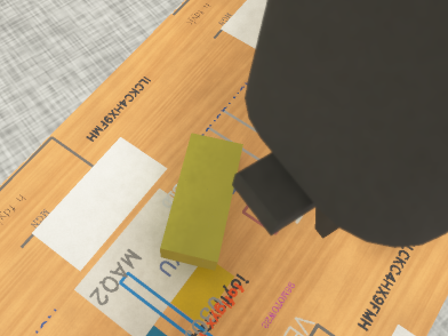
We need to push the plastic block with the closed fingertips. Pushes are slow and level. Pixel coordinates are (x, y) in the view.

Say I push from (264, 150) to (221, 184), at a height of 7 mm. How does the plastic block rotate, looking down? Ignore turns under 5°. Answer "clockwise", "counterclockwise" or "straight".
counterclockwise
